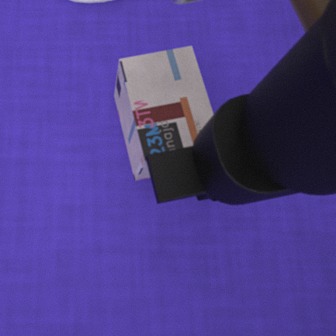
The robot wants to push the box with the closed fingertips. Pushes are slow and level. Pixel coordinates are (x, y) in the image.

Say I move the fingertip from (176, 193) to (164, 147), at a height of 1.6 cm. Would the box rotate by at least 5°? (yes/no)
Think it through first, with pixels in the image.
In the image, it goes mostly up.
The center of mass is at (161, 117). Projected to the push's height, it's at (159, 121).
The push's line passes through the center of mass.
Pushing up, through the center of mass, slides it with almost no turn.
Answer: no
